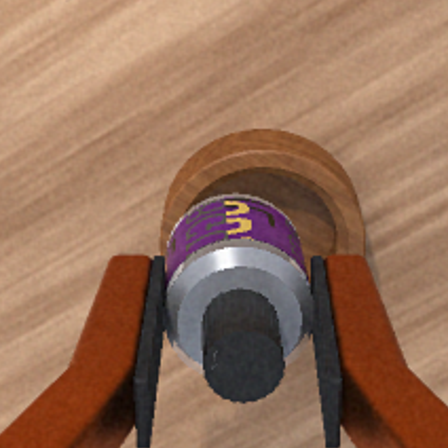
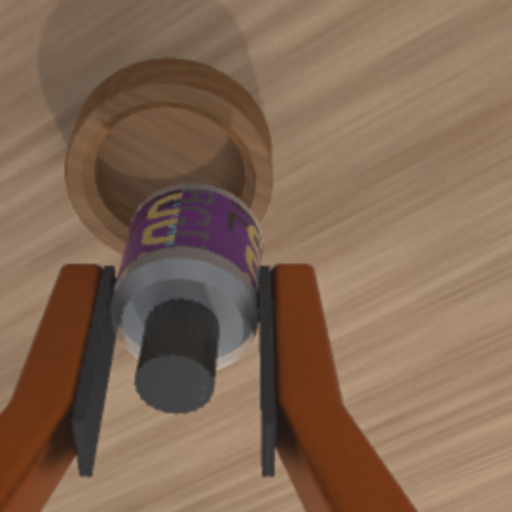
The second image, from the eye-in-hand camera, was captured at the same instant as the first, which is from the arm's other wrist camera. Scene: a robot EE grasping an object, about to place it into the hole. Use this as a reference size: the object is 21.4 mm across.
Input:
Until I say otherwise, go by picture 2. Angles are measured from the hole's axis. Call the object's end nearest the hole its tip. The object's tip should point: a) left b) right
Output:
a
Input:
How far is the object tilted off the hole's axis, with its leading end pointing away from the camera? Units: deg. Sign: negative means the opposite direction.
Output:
-2
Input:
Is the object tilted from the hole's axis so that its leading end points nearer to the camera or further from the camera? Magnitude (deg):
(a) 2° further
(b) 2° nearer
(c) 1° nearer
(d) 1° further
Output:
b
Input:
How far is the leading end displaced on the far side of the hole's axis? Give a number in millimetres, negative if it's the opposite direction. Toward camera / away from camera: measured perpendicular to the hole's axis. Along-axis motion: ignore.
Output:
+3
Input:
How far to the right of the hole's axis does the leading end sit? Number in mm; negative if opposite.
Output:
+5
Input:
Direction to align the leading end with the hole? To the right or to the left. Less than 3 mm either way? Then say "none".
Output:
left
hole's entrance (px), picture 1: [262, 247]
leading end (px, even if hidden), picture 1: [233, 251]
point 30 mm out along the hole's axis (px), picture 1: [267, 337]
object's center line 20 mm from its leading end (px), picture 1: [238, 309]
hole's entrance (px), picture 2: [169, 182]
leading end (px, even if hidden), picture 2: [196, 233]
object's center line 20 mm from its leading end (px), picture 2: [185, 310]
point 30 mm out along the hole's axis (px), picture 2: [155, 286]
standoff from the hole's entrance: 10 mm
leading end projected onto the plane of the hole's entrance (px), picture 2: [199, 202]
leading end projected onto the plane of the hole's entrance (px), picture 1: [233, 225]
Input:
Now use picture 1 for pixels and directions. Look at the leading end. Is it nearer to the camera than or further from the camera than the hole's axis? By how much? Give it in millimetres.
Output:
4 mm nearer
